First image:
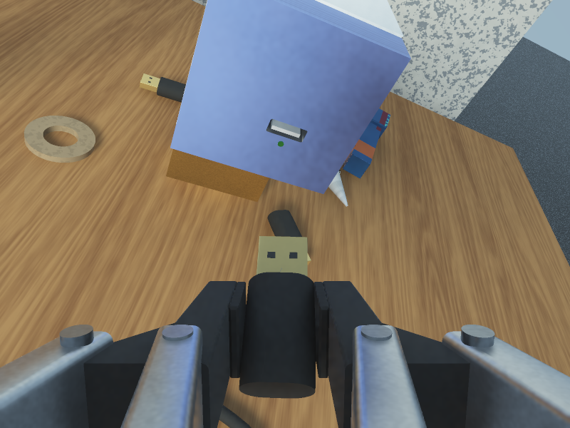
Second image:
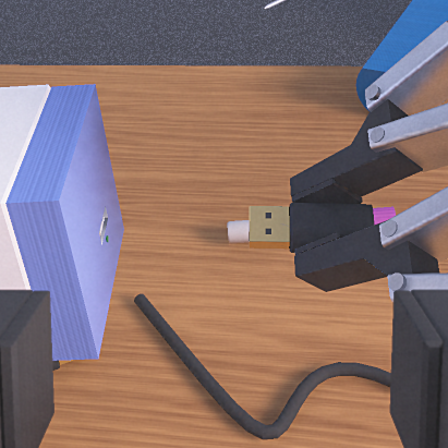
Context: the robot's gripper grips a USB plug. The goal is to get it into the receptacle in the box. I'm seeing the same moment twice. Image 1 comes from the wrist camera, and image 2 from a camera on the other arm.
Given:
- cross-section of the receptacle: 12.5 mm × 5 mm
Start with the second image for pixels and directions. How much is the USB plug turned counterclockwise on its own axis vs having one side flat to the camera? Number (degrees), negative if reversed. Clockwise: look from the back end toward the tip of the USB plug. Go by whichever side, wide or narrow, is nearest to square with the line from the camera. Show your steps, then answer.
Across its tip, its midline runs from [248, 245] to [249, 209]
Square to the camera, that would run from [248, 247] to [249, 206]
So it's rolled about 29° clockwise
Final answer: -29

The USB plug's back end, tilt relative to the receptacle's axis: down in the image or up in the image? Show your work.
Tip at [248, 226]
30 mm back along its center line: [351, 228]
If it were straight, that would be at [351, 221]
The difference has a component of 6.8 px down in the image
At about 3.43 px/mm, that's 6.8 / 3.43 = 2.0 mm
Its back end leans asin(2.0 / 30) = 4° that way, so its tip points up in the image
Final answer: Down

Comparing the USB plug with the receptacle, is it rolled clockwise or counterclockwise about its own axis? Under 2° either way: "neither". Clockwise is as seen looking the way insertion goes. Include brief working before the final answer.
Across its tip, its midline runs from [248, 245] to [249, 209]
Matched to the receptacle, that would run from [248, 240] to [249, 214]
So it's rolled about 22° counterclockwise
Final answer: Counterclockwise

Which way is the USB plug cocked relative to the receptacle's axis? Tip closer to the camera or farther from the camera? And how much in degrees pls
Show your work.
If it were straight, the USB plug would be seen about 87° from end-on
It's seen about 90° from end-on
Its back end leans 90 - 87 = 3° farther from the camera, so its tip points closer to the camera
Final answer: Closer, 3°

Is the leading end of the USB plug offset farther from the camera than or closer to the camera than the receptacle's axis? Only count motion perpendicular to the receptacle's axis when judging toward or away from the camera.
Farther

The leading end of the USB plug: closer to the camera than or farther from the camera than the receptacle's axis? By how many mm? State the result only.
Farther, 2.4 mm
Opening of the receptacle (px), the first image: [286, 130]
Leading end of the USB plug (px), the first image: [283, 241]
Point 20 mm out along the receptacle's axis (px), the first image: [287, 172]
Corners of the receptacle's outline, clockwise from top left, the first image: [271, 118], [308, 131], [301, 142], [265, 130]
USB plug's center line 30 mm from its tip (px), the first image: [278, 359]
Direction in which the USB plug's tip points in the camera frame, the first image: [0.03, -0.77, 0.63]
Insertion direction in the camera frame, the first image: [0.00, -0.72, 0.69]
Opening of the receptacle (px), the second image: [103, 225]
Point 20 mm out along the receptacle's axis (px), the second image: [170, 222]
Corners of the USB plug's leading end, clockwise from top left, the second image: [249, 205], [248, 241], [248, 248], [249, 212]
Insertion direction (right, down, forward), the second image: [-1.00, 0.05, 0.06]
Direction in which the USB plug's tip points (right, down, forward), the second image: [-1.00, -0.02, 0.01]
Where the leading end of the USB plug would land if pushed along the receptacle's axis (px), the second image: [105, 233]
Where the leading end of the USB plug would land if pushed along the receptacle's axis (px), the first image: [283, 139]
